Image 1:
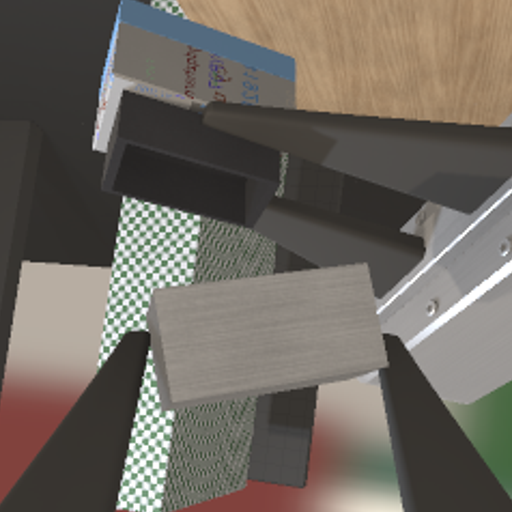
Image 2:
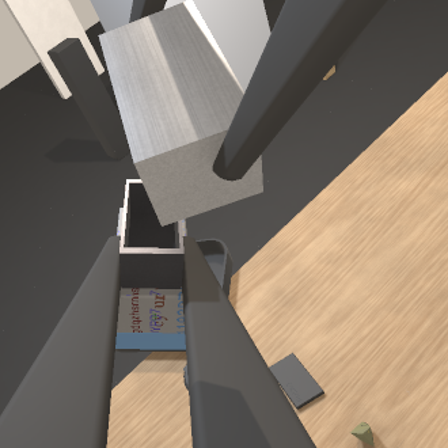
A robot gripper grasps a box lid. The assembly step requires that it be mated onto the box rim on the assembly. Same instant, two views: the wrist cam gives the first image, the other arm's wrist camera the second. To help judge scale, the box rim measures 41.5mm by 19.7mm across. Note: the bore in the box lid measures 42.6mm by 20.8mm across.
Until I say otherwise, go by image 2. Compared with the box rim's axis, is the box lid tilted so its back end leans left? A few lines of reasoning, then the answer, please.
Leading end at (185, 143)
20 mm back along its center line: (169, 82)
If it were straight, that would be at (191, 66)
The difference has a component of 21.3 px left
At about 4.34 px/mm, that's 21.3 / 4.34 = 4.9 mm
Its back end leans asin(4.9 / 20) = 14° that way, so its leading end points right
Answer: Yes

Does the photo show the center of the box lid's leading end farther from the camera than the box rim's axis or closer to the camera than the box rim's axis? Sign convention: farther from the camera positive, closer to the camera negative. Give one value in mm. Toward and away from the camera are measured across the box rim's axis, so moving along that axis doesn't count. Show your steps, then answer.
Image 2: leading end at (185, 143), box rim at (152, 212)
Image 1: leading end at (251, 289), box rim at (190, 187)
Let g be the gap along the axis, d the offset away from image 2's camera, and s the offset to the right in image 2
s ≈ 9.3 mm
In image 2 it looks 18.4 mm out along the axis: 0.8 g + 0.6 d - 0.02 s = 18.4
In image 1 it looks 15.0 mm across the axis (right is positive): -0.95 d + 0.3 s = 15.0
Solving: g = 32.9 mm, d = -12.9 mm
Answer: -12.9

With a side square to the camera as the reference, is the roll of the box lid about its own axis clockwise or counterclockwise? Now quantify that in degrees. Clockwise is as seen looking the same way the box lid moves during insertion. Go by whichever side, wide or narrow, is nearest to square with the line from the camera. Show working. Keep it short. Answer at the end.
Across its leading end, its midline runs from (141, 159) to (230, 127)
Square to the camera, that would run from (141, 156) to (231, 129)
So it's rolled about 5° counterclockwise
Answer: Counterclockwise, 5°

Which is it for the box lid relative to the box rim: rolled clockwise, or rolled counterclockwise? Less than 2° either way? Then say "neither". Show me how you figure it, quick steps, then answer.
Across its leading end, its midline runs from (141, 159) to (230, 127)
Matched to the box rim, that would run from (140, 152) to (232, 133)
So it's rolled about 11° counterclockwise
Answer: Counterclockwise

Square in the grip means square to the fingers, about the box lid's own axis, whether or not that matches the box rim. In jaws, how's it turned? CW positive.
+13°

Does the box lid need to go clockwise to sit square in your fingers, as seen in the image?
No

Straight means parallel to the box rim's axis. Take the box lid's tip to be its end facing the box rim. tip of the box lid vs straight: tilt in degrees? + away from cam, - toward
+18°

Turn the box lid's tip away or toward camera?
toward

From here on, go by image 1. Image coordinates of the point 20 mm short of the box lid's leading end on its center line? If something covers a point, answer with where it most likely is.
(267, 376)

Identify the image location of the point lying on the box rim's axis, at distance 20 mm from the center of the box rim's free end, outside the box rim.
(187, 251)

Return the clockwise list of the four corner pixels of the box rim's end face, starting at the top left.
(116, 136), (281, 183), (252, 229), (100, 190)

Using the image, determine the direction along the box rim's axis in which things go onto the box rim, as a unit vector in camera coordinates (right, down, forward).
[-0.01, -0.88, 0.47]

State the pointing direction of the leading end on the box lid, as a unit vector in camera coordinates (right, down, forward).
[-0.18, -0.98, 0.12]

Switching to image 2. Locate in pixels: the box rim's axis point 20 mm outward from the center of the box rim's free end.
(152, 160)

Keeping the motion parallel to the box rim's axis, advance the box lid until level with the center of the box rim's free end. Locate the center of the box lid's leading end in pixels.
(179, 237)

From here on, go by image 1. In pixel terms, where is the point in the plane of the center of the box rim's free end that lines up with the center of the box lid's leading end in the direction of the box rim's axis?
(251, 178)

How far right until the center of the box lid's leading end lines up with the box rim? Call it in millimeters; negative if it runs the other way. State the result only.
-15.3

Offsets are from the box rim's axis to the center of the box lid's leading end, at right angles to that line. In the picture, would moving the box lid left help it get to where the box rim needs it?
Yes
